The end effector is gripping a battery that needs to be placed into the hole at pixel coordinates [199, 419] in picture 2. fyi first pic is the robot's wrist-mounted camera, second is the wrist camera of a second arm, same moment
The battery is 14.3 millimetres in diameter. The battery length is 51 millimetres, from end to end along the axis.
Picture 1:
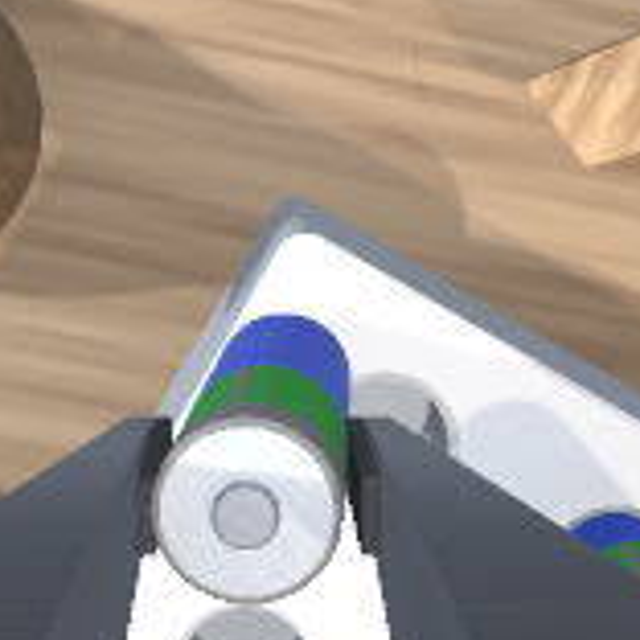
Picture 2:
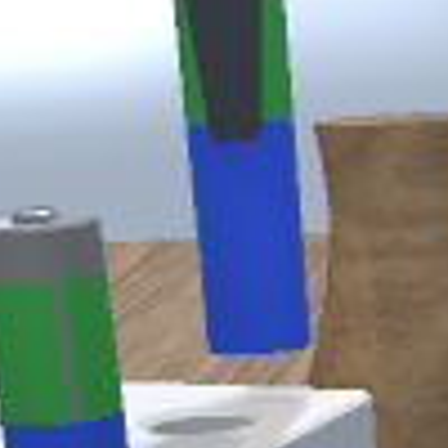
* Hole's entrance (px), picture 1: x=383, y=447
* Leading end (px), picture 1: x=283, y=378
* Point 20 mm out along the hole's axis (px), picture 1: x=400, y=497
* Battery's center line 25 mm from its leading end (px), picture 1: x=268, y=433
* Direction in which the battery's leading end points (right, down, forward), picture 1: [0.07, -0.15, 0.99]
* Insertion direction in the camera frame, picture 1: [0.00, -0.15, 0.99]
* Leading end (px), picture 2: x=260, y=350
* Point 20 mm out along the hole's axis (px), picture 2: x=182, y=263
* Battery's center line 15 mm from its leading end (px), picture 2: x=250, y=235
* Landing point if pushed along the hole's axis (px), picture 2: x=264, y=397
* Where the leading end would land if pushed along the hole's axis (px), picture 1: x=282, y=366

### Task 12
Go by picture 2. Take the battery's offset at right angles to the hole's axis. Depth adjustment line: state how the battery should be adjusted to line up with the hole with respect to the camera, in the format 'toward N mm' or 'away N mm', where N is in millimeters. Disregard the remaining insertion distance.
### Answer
toward 11 mm

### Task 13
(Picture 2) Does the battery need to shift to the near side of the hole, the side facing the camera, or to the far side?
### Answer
near

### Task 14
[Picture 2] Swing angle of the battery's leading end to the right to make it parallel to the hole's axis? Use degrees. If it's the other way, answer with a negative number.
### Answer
0

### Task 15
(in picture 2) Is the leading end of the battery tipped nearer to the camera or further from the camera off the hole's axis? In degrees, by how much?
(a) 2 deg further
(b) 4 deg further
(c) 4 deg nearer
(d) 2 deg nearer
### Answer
c

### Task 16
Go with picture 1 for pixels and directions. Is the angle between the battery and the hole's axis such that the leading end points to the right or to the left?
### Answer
Right

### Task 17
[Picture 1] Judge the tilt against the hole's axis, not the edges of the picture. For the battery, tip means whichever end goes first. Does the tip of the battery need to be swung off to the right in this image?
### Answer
No.
